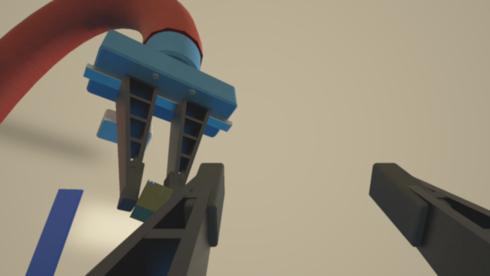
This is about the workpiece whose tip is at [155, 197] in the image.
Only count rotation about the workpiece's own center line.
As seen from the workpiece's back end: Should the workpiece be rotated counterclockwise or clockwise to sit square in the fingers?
Clockwise

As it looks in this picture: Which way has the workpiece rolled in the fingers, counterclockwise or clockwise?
Clockwise
